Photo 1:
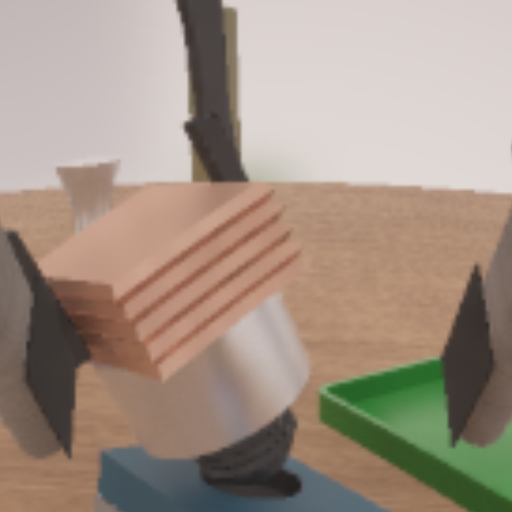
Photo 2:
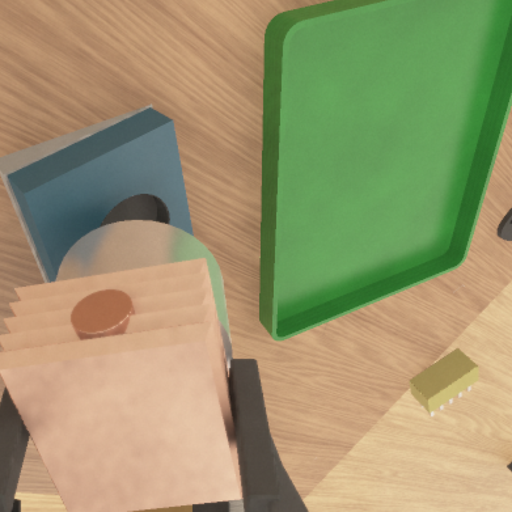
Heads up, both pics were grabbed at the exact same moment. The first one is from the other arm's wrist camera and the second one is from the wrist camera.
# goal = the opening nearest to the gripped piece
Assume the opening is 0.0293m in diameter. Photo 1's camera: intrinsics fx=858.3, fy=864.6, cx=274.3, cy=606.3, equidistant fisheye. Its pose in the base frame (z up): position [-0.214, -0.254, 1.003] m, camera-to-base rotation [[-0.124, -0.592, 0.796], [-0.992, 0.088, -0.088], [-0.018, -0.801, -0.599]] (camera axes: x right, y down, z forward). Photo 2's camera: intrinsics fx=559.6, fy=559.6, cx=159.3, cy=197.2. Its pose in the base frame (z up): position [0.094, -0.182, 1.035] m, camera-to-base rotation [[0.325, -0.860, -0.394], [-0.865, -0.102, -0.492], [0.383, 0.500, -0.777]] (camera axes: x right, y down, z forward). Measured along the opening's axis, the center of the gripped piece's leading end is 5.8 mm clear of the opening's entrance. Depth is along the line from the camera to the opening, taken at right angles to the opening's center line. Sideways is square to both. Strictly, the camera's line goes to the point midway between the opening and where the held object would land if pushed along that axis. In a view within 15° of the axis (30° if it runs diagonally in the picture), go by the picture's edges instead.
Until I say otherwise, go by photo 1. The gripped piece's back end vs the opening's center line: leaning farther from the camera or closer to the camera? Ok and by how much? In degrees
closer, 18°
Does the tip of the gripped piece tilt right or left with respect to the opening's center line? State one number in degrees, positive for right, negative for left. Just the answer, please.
30
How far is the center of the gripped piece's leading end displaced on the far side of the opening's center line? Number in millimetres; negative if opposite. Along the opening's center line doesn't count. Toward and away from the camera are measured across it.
-1.8
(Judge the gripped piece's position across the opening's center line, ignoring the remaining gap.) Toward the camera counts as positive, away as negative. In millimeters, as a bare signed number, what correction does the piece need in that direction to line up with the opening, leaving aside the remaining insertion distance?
-1.8
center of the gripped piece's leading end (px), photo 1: (257, 461)
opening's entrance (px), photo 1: (251, 478)
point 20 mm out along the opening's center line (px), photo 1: (261, 411)
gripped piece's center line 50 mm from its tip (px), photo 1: (178, 315)
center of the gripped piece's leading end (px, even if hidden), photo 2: (143, 245)
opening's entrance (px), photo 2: (134, 233)
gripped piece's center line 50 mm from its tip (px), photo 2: (135, 353)
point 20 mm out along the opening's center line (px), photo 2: (166, 262)
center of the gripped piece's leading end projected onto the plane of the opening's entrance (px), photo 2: (134, 238)
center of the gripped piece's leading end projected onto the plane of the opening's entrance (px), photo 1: (254, 480)
